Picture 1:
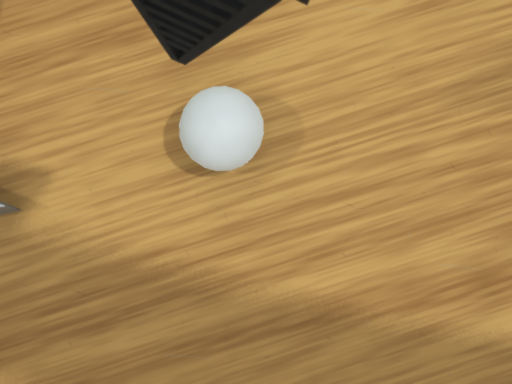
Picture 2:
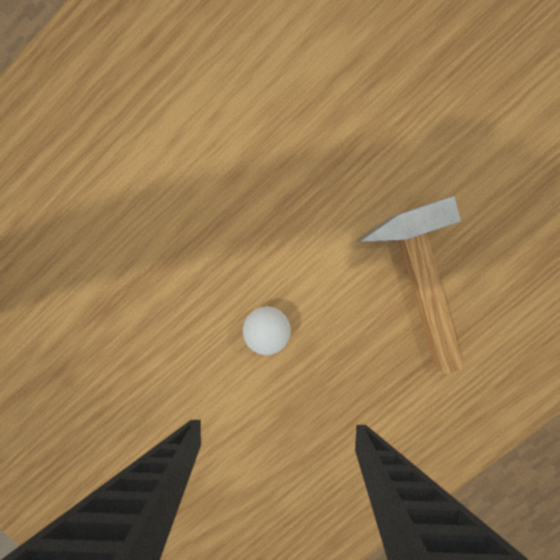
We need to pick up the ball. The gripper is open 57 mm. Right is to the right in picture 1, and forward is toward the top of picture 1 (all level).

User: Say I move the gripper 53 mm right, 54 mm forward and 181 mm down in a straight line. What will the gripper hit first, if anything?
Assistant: Nothing
